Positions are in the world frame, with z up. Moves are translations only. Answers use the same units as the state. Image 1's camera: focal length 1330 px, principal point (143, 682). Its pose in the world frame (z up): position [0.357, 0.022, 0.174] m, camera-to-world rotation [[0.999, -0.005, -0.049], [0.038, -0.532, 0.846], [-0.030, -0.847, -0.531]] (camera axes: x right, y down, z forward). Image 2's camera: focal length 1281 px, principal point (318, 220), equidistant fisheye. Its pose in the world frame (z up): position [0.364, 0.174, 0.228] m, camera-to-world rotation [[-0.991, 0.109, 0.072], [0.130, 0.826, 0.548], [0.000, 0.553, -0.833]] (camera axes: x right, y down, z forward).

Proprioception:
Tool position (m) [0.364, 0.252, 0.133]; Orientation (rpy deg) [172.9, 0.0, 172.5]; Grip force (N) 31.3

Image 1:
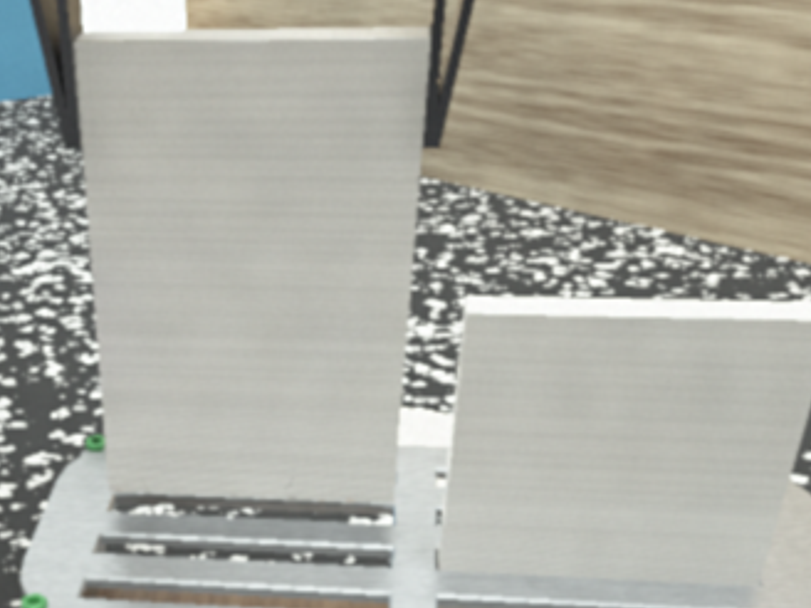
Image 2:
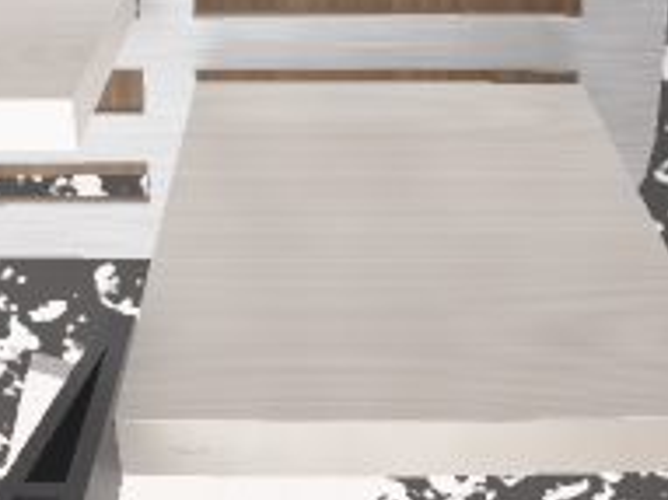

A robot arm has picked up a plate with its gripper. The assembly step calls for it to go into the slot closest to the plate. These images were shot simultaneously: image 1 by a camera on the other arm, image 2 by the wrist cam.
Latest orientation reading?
[172.9, 0.0, 172.5]
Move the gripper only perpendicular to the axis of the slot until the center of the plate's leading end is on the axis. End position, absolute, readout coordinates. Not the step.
[0.364, 0.252, 0.133]
